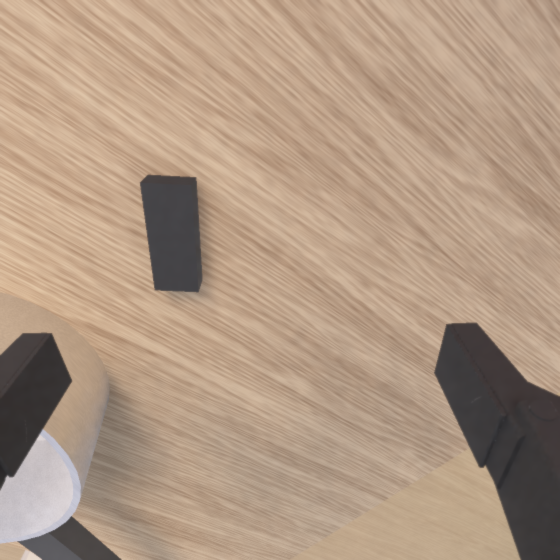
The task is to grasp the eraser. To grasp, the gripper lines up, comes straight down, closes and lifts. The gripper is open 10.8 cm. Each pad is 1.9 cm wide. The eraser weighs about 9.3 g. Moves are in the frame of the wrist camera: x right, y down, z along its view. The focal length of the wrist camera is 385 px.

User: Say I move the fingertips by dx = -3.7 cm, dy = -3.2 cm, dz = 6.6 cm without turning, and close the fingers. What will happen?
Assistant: It's held firmly, and lifts cleanly.

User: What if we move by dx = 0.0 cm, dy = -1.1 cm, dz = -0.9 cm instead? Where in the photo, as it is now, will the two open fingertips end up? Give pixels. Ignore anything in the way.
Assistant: (42, 323) and (454, 314)

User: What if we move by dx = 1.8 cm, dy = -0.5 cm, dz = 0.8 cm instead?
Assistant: (135, 334) and (485, 326)
